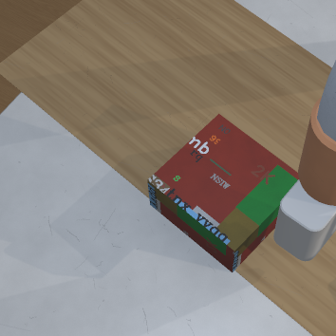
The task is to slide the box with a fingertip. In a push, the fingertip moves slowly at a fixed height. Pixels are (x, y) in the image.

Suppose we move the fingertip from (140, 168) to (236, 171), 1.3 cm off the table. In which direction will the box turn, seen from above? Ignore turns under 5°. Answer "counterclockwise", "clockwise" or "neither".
clockwise

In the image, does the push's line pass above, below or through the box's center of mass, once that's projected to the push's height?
Above it

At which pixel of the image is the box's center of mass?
(225, 191)
